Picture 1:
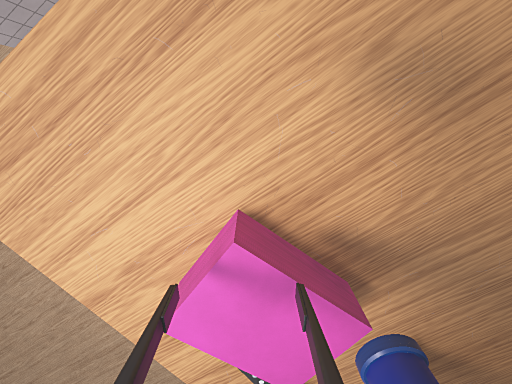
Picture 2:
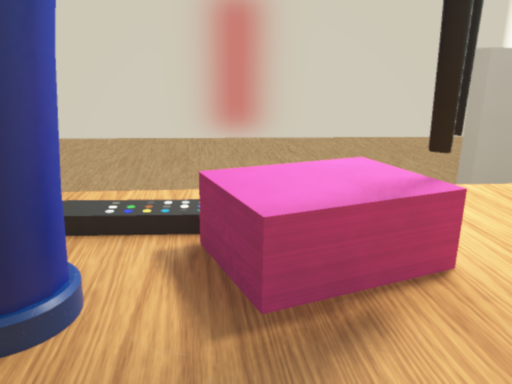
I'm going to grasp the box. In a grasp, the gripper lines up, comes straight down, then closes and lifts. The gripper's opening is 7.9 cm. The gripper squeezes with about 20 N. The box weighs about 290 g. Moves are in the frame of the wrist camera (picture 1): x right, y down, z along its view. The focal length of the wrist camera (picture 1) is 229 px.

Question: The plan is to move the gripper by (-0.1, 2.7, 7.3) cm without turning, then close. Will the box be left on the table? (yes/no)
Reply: yes
